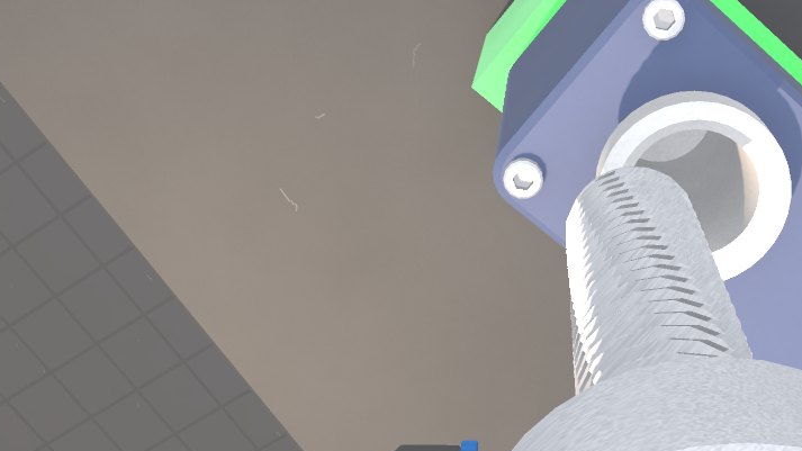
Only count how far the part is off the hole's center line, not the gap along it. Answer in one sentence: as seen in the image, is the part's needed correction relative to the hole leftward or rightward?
Its needed correction is rightward.
